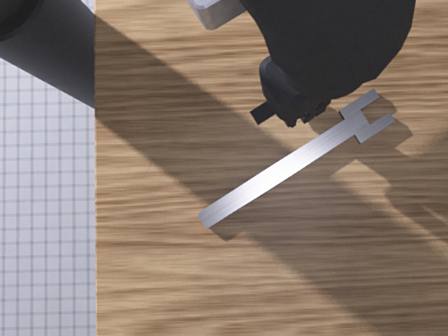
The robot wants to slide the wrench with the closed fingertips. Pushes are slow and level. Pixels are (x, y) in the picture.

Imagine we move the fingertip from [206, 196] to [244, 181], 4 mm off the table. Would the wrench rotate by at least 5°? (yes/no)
no

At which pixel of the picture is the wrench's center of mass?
[301, 157]

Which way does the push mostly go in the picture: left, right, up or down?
right
